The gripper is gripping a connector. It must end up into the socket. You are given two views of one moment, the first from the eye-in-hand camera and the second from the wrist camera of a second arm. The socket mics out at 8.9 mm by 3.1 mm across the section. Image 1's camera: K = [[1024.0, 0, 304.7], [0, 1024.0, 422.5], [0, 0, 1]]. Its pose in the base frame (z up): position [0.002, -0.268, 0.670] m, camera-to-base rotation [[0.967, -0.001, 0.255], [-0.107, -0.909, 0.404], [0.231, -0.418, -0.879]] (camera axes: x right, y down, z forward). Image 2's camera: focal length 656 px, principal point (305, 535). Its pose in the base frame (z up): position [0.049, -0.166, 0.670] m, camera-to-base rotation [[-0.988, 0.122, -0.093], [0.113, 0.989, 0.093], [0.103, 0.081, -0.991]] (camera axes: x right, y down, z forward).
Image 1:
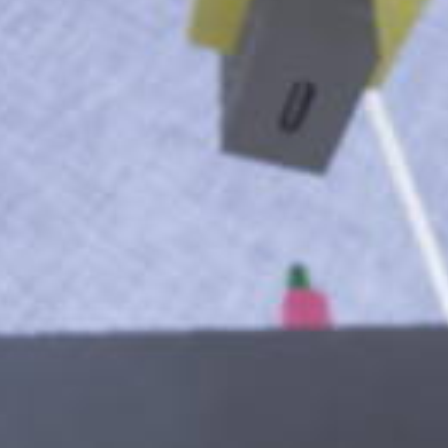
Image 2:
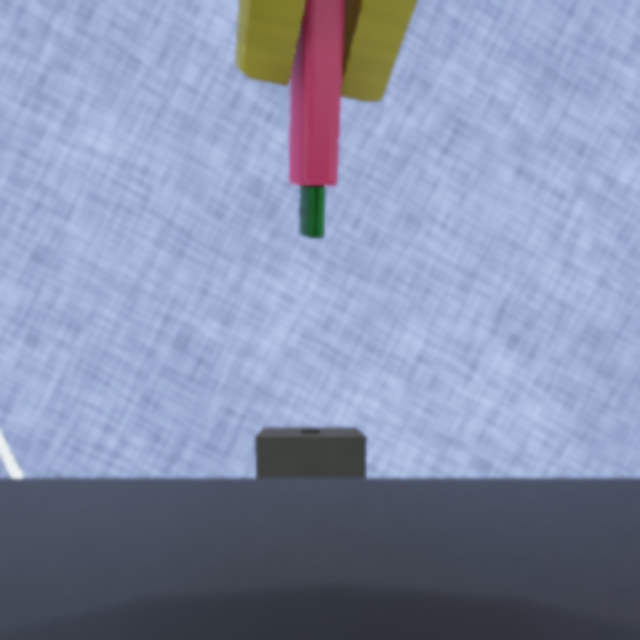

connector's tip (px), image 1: (296, 290)
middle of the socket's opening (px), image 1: (296, 107)
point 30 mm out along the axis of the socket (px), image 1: (306, 274)
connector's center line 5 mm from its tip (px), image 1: (300, 314)
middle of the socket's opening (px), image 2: (310, 431)
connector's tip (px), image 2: (311, 236)
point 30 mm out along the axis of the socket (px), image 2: (310, 227)
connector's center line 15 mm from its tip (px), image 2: (314, 121)
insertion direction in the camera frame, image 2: [0.00, 0.97, 0.22]
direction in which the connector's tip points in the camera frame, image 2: [-0.02, 0.88, 0.48]
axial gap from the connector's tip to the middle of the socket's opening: 29 mm
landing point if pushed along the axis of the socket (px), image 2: (310, 429)
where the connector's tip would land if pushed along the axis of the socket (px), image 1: (287, 128)

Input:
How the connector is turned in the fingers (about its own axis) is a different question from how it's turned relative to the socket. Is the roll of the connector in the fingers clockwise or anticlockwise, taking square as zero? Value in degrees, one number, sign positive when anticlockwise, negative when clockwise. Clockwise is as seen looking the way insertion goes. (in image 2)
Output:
-5.8

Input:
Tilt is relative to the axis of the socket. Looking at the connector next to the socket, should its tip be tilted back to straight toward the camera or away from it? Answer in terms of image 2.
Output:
Its tip should be tilted back toward the camera.

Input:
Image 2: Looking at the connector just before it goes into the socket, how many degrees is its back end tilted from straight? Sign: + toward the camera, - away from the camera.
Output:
+15.6°

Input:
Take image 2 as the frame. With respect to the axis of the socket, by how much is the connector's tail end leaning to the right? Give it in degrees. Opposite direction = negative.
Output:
1.4

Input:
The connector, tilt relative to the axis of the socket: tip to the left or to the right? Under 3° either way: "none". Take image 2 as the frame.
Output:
none

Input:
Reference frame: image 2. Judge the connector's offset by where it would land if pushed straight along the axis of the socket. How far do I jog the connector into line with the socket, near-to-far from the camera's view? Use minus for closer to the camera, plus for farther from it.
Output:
-4 mm

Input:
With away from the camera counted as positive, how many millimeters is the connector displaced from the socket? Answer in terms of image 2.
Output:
4 mm

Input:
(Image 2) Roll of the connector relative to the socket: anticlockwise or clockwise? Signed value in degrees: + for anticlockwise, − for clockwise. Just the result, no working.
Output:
13.5

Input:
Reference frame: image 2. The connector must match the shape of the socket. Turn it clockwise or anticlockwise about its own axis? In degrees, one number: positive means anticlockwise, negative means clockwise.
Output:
-13.5
